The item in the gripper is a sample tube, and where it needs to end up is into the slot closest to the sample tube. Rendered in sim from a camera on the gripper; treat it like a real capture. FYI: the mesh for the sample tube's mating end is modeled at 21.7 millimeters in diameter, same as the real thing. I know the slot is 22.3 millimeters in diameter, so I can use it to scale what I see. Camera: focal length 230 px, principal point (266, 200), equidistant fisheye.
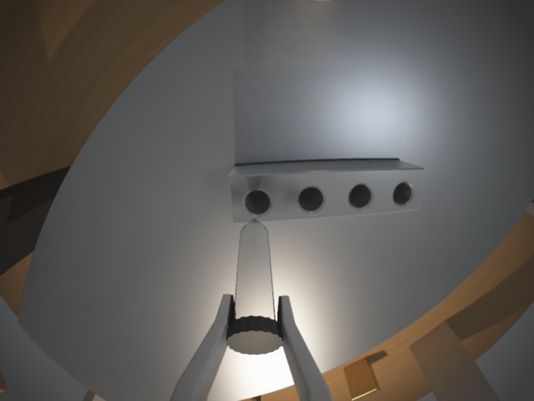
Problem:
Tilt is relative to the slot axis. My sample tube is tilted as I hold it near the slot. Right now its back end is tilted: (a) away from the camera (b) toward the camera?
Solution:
a

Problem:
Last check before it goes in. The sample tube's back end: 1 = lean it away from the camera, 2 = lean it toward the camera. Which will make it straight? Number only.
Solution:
2

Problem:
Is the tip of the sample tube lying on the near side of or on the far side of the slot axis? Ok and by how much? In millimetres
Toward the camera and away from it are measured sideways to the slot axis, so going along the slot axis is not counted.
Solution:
11.7 mm to the far side

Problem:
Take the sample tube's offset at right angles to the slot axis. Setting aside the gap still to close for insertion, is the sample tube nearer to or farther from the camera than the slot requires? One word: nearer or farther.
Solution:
farther

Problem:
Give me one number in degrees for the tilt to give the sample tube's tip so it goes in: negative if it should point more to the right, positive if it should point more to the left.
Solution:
-4°
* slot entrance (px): (257, 203)
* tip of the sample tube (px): (254, 221)
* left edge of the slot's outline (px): (244, 201)
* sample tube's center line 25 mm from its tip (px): (254, 239)
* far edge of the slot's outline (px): (255, 215)
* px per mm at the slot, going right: 1.2
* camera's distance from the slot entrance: 19.8 cm

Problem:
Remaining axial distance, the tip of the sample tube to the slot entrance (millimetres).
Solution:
Unclear at this size: probably 0 to 16 mm. A closer look would help.
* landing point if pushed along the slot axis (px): (255, 215)
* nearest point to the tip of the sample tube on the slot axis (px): (256, 207)
